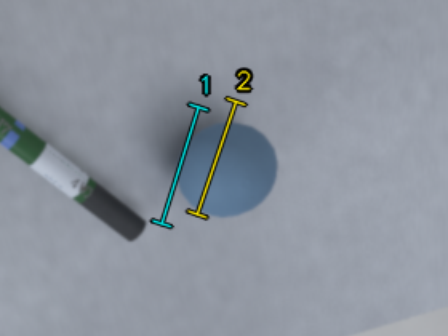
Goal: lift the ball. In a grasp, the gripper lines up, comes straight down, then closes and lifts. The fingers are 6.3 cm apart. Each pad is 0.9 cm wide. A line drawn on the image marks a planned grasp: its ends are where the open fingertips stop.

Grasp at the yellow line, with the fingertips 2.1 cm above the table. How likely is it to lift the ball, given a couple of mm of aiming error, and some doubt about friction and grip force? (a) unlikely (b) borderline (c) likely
c
